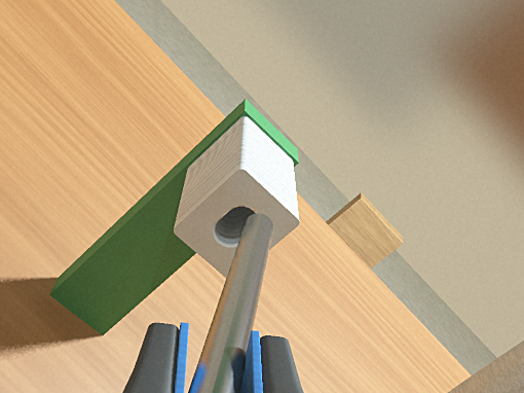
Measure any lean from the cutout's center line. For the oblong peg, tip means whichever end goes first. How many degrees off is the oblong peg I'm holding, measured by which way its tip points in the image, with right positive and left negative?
5°
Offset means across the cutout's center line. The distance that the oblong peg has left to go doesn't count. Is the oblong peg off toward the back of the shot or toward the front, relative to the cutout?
Toward the front
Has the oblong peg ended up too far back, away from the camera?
No
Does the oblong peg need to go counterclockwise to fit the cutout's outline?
No
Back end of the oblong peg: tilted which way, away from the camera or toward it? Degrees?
Toward the camera, 10°
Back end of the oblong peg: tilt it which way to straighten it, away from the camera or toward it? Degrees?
Away from the camera, 10°
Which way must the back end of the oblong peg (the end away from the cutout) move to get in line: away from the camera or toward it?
Away from the camera
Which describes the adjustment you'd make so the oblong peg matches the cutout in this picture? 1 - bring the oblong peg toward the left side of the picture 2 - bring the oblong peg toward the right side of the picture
1
